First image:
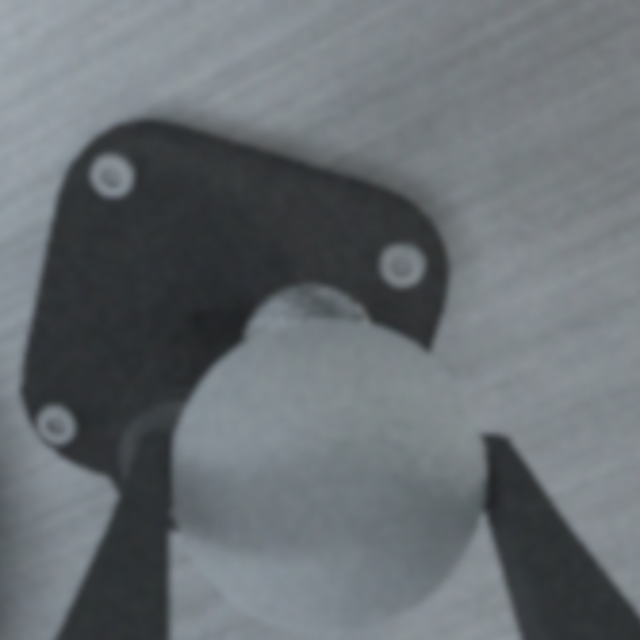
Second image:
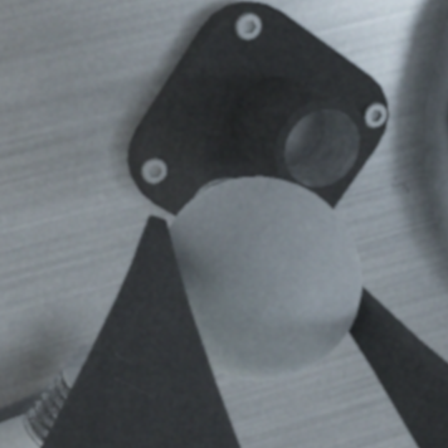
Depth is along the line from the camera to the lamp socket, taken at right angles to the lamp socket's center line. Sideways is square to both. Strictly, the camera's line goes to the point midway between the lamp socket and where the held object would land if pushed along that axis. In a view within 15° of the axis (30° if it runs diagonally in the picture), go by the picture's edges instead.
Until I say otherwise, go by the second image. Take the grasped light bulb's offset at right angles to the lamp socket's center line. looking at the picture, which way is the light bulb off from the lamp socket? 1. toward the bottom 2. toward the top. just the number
1
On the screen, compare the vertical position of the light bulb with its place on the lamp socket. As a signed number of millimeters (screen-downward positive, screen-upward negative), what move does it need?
-9.1 mm
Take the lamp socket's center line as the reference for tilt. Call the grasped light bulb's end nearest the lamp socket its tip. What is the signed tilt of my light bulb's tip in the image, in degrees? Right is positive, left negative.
12°
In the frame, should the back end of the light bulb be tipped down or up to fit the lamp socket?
down
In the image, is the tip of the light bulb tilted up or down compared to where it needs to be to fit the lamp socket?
down
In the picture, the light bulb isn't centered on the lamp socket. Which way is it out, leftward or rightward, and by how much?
Leftward, 15.8 mm
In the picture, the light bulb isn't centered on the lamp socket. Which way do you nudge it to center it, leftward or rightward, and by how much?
Rightward, 15.8 mm
